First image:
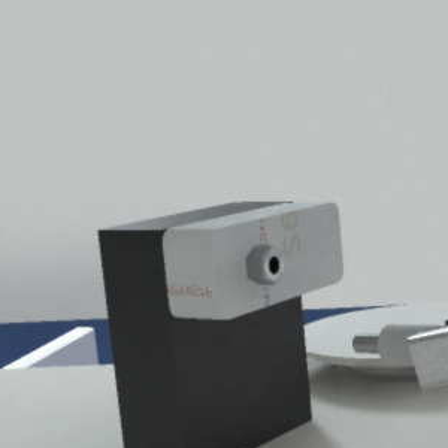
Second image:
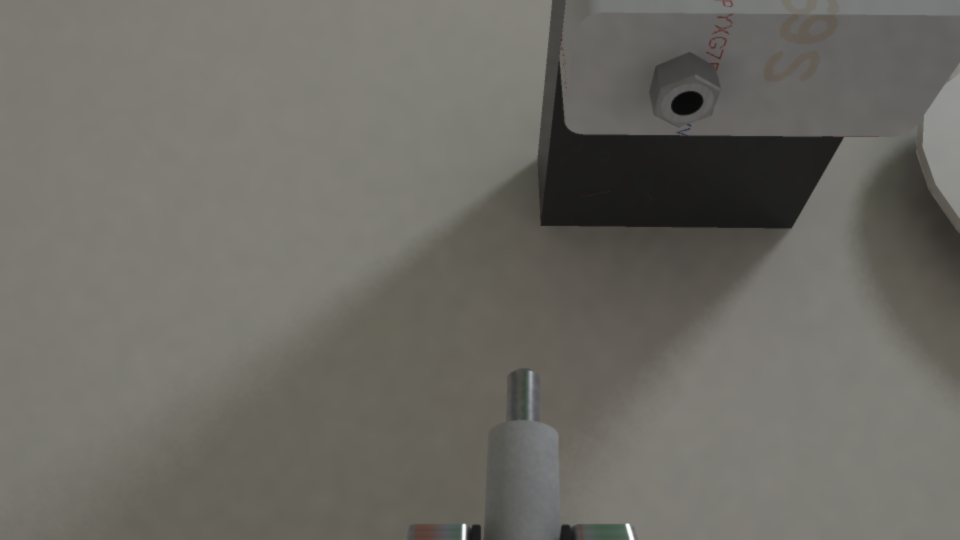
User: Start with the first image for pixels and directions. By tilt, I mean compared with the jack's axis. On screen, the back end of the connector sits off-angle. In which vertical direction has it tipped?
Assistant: Up

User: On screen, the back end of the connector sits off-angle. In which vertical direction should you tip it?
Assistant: Down

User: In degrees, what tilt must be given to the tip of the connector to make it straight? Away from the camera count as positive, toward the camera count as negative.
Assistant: -2°

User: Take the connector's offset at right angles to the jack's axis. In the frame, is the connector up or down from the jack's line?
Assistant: It's down from the line in the frame.

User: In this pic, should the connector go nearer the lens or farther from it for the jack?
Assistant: Farther
